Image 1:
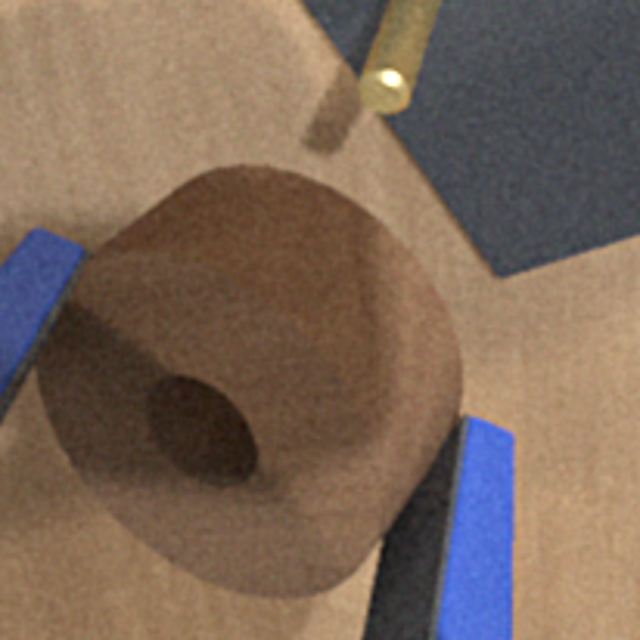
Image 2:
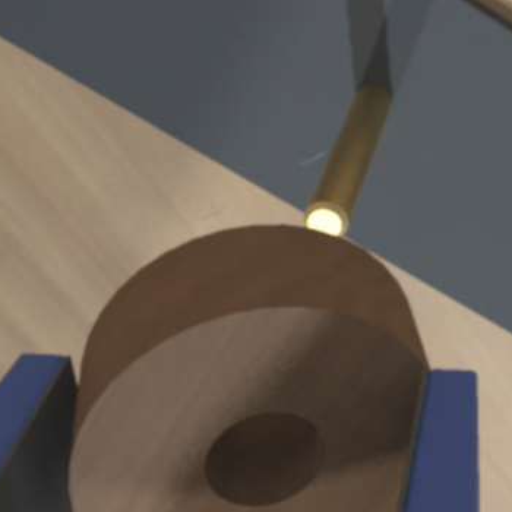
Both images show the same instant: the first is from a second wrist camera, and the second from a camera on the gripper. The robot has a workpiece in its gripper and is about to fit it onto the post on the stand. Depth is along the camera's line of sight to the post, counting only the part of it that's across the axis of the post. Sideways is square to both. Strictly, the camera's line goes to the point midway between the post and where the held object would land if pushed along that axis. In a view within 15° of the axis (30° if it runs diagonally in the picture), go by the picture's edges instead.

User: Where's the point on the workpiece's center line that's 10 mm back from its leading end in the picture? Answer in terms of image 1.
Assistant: [238, 391]
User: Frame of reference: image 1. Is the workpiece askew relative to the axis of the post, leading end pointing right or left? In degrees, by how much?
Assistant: 19.5° right
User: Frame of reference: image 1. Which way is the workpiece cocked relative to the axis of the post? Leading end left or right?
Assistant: right
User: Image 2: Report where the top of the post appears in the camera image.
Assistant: [324, 224]
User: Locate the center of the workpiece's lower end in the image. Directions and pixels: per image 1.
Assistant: [298, 328]
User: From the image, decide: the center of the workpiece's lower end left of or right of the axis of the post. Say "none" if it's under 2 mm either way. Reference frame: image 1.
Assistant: none
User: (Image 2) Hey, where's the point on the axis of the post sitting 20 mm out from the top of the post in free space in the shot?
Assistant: [289, 311]
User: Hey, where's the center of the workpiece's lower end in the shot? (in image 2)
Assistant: [255, 363]
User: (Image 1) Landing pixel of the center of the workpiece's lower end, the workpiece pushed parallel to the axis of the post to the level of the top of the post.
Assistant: [371, 116]
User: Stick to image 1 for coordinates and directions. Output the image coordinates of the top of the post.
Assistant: [382, 96]
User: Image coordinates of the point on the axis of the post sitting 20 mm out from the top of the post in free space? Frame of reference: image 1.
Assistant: [344, 209]
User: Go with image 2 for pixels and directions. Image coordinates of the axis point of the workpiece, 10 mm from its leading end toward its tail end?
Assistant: [261, 422]
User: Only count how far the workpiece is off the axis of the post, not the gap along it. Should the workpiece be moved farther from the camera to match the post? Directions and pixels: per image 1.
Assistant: No
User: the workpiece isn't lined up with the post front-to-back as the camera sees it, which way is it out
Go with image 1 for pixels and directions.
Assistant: back, away from the camera
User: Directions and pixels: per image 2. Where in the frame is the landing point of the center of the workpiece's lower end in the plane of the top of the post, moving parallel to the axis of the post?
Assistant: [322, 203]
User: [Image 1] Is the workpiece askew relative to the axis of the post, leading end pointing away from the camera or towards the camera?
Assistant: away
